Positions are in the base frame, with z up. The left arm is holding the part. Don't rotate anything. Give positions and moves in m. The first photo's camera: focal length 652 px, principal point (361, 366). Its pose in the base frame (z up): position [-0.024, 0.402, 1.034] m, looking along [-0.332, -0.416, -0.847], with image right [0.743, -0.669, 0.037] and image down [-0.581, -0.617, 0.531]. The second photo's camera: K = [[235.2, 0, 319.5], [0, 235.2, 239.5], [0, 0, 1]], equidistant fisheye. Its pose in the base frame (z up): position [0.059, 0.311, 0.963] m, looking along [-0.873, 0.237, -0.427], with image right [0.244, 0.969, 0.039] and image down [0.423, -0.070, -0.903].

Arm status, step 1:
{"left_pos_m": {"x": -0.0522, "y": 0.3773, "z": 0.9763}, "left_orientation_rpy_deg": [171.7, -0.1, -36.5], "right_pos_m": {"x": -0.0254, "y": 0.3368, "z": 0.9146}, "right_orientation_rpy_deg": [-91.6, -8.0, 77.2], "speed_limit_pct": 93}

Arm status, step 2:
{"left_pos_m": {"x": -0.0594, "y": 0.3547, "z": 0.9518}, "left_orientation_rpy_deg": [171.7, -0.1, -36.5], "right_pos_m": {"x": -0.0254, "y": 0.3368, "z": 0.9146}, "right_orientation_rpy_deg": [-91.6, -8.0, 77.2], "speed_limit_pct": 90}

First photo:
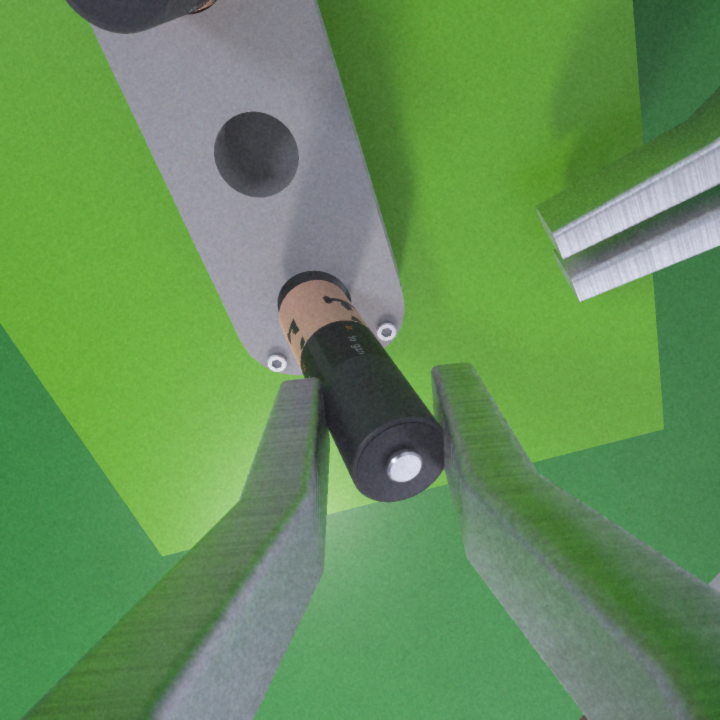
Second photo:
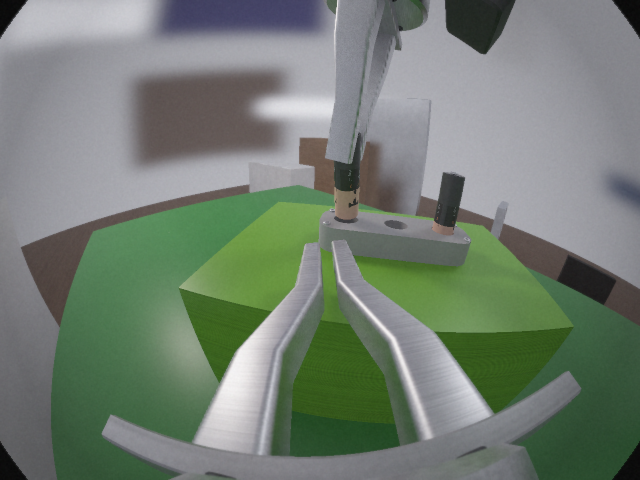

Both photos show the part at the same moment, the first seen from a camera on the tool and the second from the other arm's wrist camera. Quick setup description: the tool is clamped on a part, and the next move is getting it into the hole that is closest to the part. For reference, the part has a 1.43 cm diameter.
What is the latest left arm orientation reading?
[171.7, -0.1, -36.5]
